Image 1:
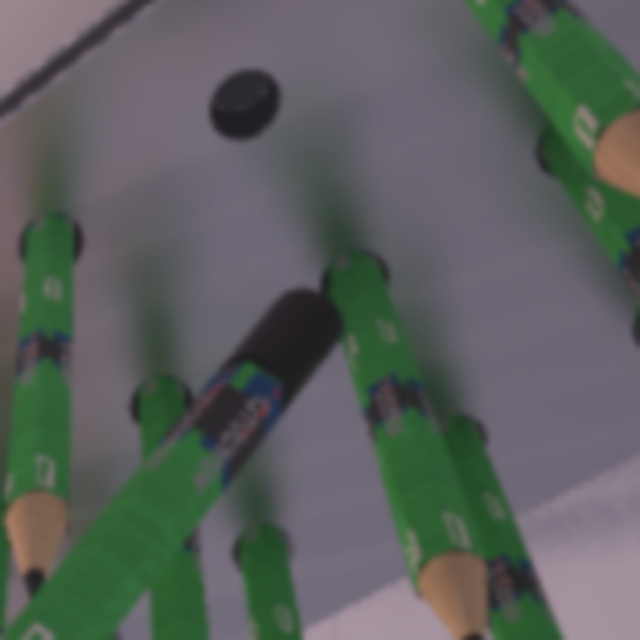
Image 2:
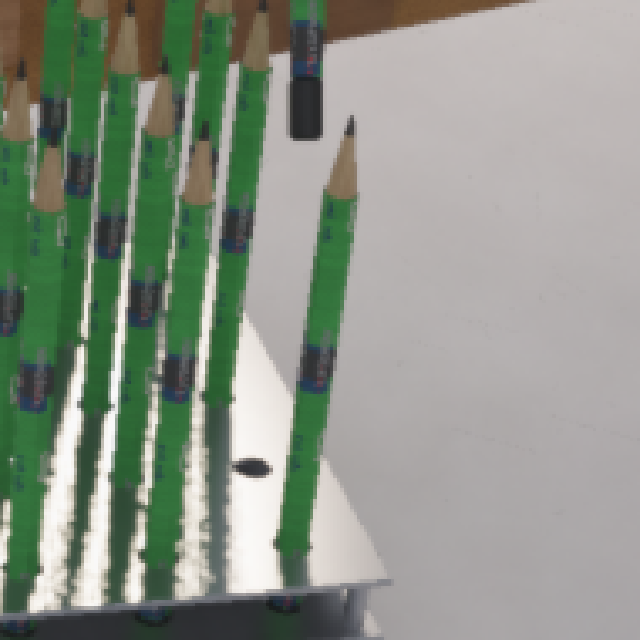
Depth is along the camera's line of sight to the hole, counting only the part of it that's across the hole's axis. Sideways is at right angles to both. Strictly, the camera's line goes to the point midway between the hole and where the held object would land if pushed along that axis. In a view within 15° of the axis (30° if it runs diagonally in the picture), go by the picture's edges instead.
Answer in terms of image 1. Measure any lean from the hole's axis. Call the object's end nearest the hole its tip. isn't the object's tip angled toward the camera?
yes
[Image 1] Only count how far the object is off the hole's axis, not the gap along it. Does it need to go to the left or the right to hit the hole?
left
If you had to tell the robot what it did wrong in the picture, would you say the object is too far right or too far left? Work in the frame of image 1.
I'd say it's too far right.
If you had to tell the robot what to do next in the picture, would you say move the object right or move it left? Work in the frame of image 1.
I'd say move it left.
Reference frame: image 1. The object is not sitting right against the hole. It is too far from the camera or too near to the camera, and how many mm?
Too near to the camera, by 2.2 mm.
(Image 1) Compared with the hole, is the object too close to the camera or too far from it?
Too close
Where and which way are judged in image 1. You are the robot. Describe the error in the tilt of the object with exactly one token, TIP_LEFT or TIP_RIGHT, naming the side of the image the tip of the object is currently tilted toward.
TIP_RIGHT
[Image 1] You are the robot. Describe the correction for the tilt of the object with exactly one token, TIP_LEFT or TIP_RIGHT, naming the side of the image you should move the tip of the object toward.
TIP_LEFT
